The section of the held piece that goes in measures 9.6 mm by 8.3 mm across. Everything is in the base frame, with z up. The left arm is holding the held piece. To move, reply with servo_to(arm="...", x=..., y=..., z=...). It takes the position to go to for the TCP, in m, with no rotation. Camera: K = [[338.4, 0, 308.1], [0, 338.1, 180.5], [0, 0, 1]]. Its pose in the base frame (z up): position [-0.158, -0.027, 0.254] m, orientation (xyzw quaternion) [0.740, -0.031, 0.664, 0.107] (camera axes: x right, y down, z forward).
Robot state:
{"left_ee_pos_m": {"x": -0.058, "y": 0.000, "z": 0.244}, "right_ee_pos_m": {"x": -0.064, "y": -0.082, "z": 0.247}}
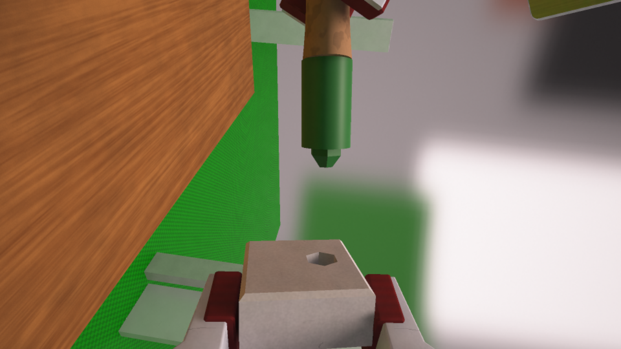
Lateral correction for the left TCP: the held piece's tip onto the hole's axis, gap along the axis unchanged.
servo_to(arm="left", x=-0.058, y=0.000, z=0.244)
